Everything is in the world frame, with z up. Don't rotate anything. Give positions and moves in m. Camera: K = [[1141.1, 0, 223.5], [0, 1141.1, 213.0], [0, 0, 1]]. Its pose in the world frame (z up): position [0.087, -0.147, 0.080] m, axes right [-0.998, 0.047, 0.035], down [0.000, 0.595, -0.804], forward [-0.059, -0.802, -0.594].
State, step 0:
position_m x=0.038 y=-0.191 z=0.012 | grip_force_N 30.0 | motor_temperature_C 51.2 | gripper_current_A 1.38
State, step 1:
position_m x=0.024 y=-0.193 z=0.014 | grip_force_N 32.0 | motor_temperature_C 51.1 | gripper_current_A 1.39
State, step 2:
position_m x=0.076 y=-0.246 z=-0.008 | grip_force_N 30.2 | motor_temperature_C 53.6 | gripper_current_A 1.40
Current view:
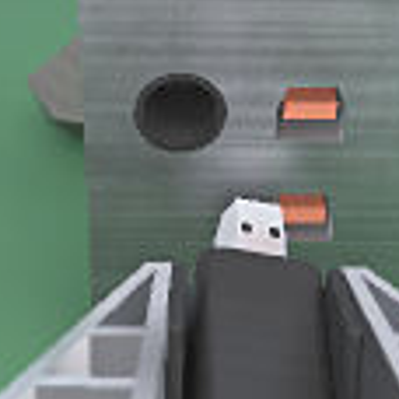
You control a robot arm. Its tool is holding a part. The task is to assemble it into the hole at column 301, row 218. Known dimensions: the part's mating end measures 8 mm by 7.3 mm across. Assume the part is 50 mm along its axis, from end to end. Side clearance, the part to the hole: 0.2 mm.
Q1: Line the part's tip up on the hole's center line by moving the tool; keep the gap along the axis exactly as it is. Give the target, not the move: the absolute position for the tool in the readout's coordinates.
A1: x=0.069 y=-0.246 z=-0.010
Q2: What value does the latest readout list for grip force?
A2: 30.2 N
